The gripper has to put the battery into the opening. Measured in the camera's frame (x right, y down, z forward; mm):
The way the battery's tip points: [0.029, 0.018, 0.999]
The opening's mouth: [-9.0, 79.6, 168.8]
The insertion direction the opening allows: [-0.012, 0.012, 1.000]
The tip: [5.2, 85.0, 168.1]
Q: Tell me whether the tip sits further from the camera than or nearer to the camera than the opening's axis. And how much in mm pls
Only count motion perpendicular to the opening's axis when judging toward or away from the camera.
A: further, 5 mm
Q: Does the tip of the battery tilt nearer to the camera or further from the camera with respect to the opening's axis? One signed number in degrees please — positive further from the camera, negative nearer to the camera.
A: +0.4
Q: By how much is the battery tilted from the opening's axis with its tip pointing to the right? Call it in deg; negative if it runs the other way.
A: +2.4
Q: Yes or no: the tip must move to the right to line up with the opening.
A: no
